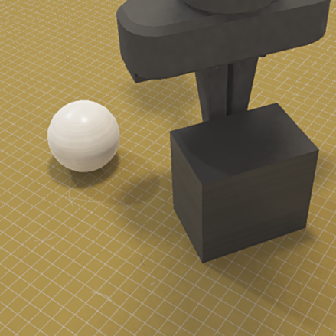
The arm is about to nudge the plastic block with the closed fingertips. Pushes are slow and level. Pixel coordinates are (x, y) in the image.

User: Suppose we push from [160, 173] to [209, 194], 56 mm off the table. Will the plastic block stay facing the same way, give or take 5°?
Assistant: No
